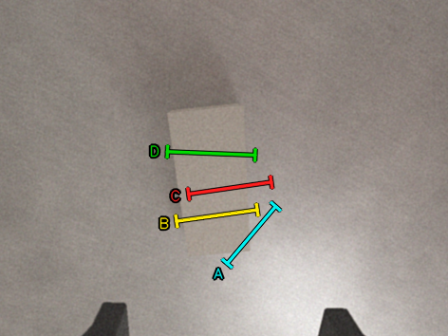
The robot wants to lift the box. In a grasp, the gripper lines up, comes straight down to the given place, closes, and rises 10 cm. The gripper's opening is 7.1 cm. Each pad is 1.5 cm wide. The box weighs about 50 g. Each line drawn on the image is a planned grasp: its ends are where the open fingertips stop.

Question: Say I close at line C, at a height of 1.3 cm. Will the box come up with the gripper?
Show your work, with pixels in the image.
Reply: Open fingertips: (188, 194) and (271, 182)
Way in: a finger hits the box at (188, 210).
Answer: No.
